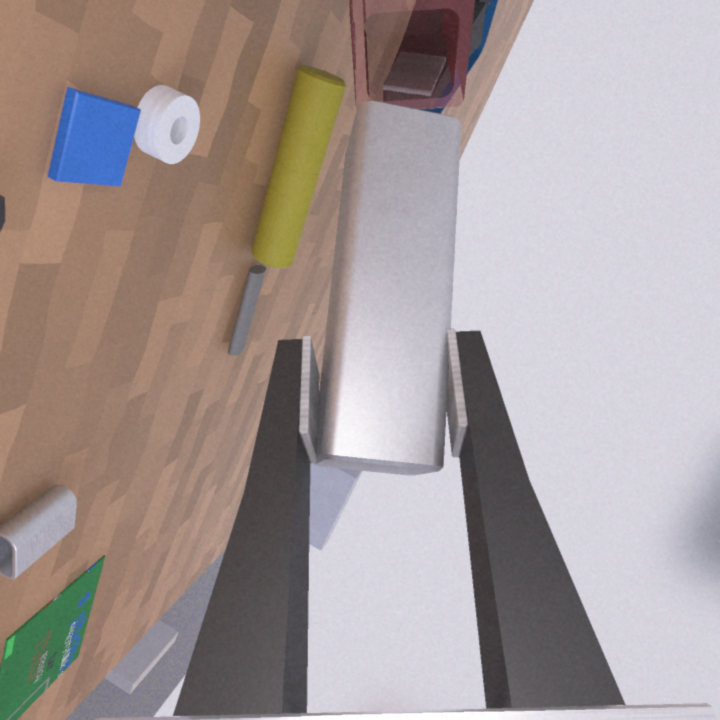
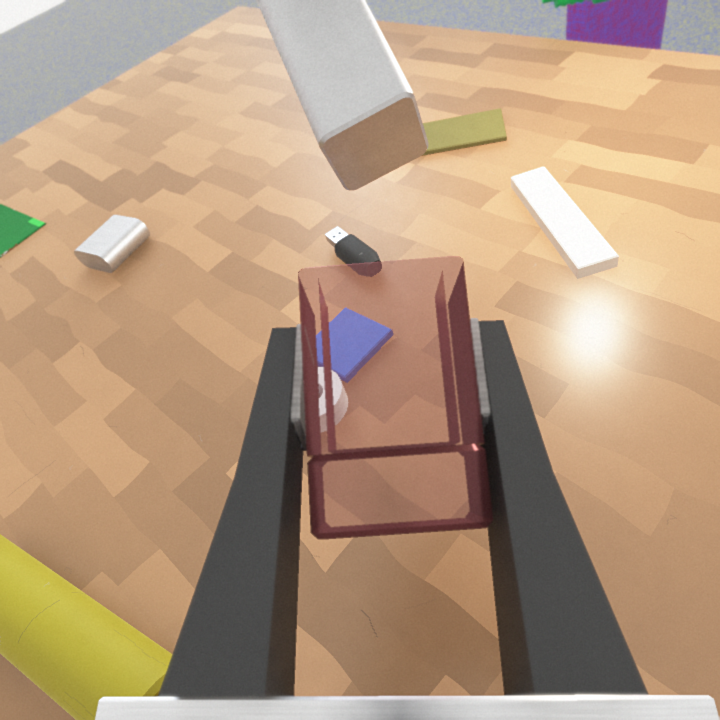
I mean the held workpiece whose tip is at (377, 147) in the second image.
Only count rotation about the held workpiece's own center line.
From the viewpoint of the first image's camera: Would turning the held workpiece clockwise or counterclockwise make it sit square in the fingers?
counterclockwise

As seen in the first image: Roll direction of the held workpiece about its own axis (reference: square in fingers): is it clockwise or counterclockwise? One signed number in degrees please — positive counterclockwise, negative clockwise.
-13

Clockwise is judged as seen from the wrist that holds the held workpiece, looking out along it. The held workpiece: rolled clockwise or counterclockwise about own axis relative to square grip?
clockwise
